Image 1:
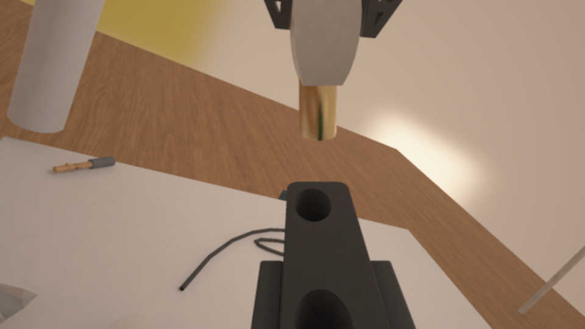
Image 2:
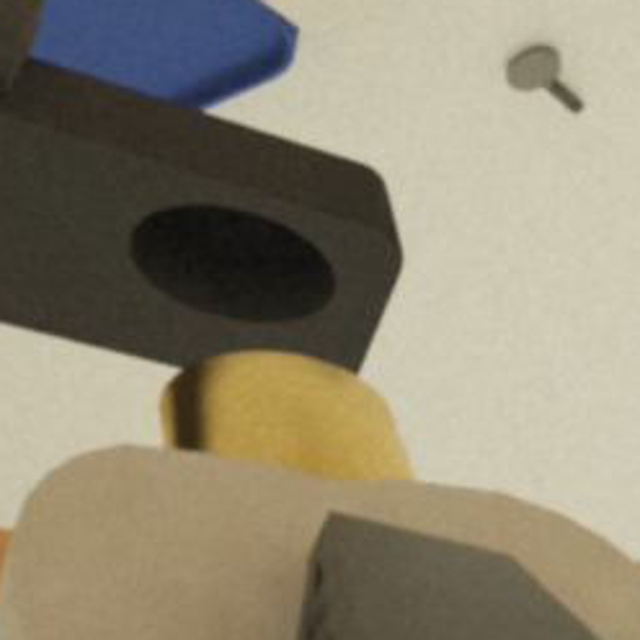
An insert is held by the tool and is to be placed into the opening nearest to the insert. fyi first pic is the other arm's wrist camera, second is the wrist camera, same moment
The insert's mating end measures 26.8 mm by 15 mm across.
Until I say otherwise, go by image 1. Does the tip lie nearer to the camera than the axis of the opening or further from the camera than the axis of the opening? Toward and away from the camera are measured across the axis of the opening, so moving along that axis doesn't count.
further

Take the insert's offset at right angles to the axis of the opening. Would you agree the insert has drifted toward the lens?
No

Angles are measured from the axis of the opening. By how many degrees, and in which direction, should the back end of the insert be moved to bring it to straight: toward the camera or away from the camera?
7°, toward the camera

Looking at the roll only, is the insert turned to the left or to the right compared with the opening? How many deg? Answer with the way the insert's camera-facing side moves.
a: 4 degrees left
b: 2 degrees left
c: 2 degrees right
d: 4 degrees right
c

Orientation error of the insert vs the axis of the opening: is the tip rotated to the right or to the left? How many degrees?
right, 1 degree
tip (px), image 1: [317, 133]
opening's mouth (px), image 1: [312, 203]
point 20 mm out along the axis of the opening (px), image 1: [313, 161]
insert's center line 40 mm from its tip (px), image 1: [318, 29]
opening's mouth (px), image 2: [234, 265]
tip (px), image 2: [277, 406]
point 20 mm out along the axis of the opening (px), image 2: [232, 339]
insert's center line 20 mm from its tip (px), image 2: [305, 518]
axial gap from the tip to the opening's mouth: 30 mm
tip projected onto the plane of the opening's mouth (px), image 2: [273, 288]
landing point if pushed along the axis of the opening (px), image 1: [315, 196]

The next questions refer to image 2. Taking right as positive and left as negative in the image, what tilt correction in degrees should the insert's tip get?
7°

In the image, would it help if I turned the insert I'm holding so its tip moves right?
Yes

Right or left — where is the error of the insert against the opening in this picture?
Right

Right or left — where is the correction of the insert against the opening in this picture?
Left
